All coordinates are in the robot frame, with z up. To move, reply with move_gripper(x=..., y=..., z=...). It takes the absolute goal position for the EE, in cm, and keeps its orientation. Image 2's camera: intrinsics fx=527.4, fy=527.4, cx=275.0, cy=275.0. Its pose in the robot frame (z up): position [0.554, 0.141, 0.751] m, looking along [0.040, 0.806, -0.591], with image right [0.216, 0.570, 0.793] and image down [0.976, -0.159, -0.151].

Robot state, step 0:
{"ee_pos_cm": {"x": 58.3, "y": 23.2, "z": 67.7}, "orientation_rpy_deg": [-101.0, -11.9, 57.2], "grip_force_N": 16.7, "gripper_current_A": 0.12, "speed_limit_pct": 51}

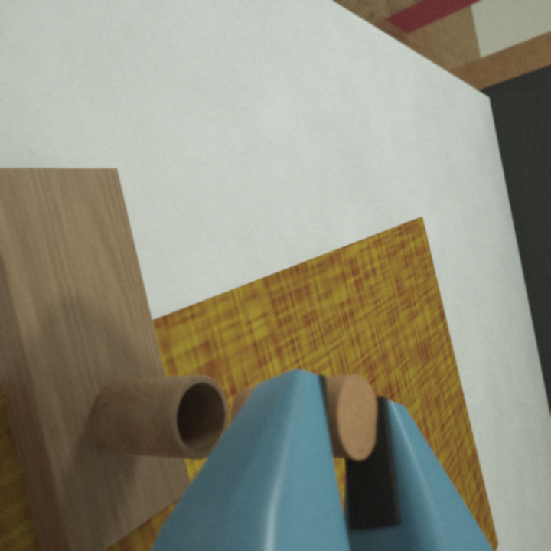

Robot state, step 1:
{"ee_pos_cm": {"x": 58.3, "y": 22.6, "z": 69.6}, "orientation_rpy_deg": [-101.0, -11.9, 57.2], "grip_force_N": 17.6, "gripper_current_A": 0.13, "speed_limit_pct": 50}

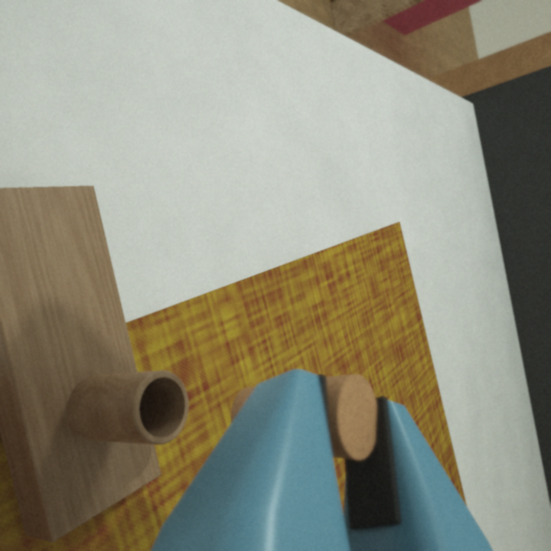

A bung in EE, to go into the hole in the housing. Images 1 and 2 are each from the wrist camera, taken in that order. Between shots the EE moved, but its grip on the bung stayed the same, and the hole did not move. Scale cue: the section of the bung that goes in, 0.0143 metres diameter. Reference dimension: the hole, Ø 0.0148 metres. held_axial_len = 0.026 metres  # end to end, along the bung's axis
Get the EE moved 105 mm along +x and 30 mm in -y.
move_gripper(x=68.8, y=19.6, z=69.6)

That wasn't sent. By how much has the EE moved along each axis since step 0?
{"x": 0.0, "y": -0.6, "z": 1.9}
